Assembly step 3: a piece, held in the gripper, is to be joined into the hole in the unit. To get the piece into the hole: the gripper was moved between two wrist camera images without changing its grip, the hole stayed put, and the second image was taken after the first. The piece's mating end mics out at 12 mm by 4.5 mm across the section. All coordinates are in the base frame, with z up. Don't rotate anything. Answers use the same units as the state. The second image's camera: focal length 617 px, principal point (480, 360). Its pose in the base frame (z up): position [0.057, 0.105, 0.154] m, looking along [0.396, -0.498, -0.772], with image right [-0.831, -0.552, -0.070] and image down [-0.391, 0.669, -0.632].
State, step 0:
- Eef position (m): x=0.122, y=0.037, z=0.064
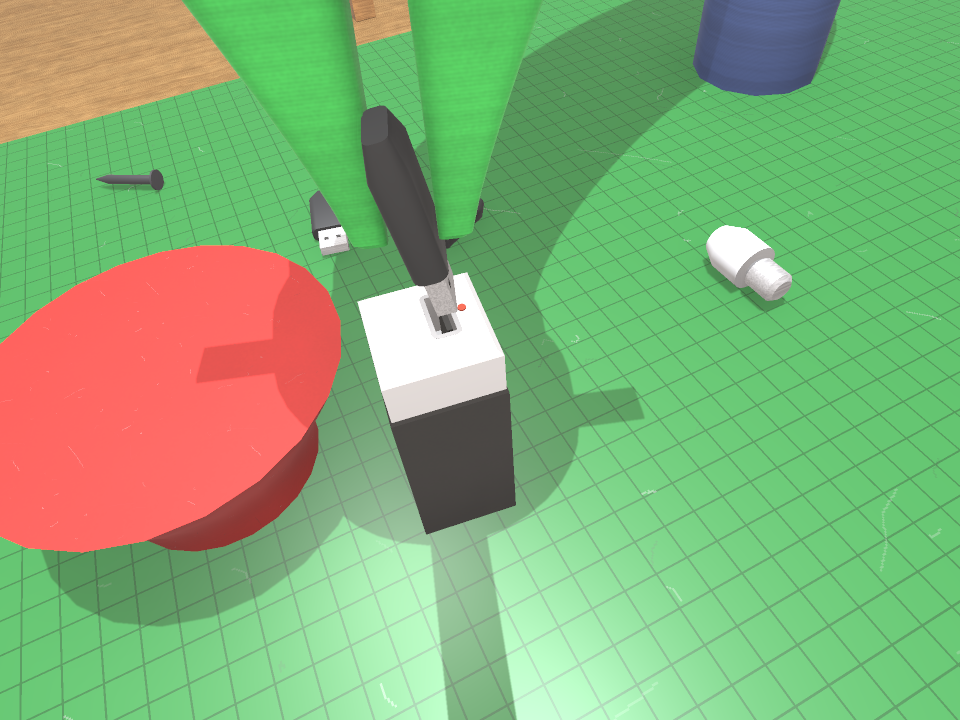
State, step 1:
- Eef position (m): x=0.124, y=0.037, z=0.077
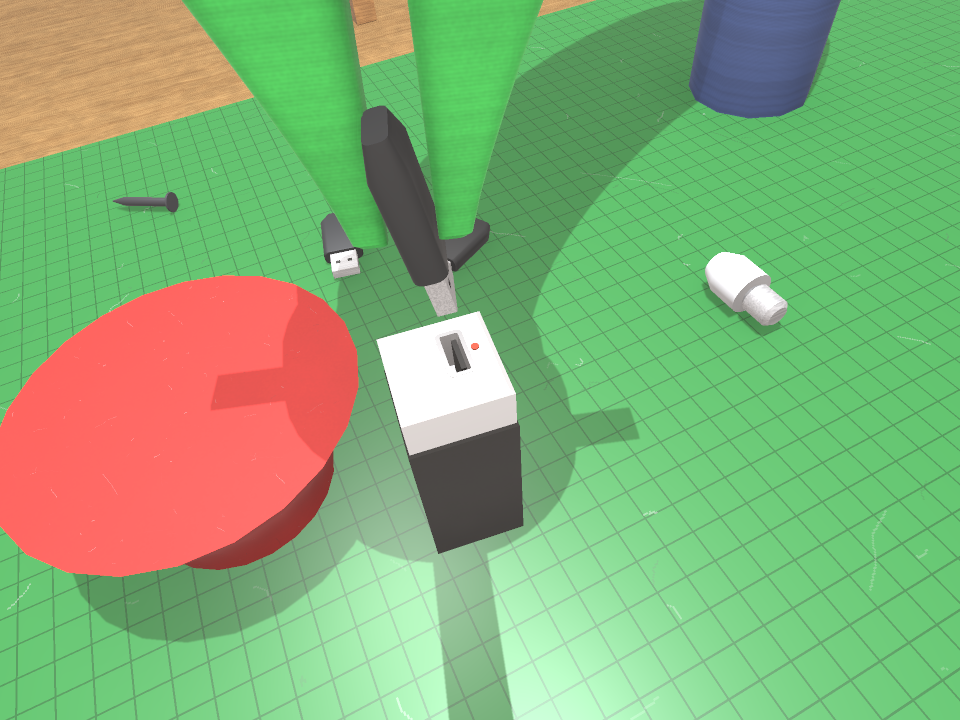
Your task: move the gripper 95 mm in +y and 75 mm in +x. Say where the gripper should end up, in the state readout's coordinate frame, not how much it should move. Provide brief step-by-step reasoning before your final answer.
Now at x=0.124, y=0.037, z=0.077
Move by x=0.075, y=0.095, z=0.000
x: 0.124 + 0.075 = 0.199
y: 0.037 + 0.095 = 0.132
z: 0.077 + 0.000 = 0.077
So: x=0.199, y=0.132, z=0.077

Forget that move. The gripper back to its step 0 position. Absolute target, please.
x=0.122, y=0.037, z=0.064

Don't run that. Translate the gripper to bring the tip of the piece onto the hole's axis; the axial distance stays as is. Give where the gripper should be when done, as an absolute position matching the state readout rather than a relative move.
x=0.124, y=0.037, z=0.077
